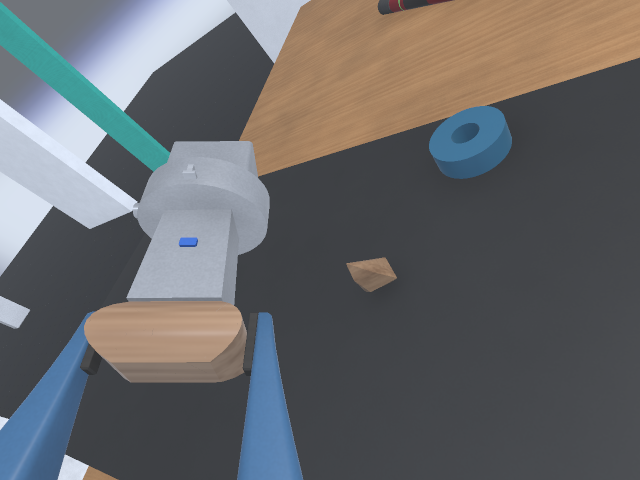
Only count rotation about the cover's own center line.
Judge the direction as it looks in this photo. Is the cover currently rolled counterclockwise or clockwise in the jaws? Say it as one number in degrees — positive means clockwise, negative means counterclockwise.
0.0
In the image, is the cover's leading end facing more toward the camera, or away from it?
away
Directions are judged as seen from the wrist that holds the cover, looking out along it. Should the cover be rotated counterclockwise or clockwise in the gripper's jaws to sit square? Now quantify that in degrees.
0.0°
